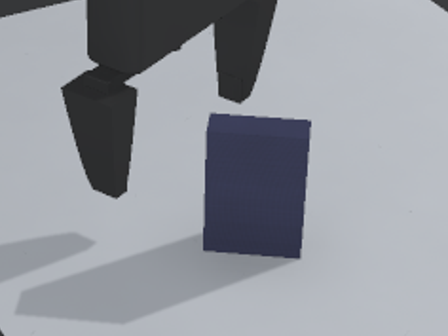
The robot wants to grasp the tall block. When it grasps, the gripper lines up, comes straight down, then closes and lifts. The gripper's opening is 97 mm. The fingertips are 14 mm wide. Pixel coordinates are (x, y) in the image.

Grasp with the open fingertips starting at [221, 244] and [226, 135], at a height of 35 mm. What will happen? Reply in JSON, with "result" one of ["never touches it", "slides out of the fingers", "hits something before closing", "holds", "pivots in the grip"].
{"result": "holds"}
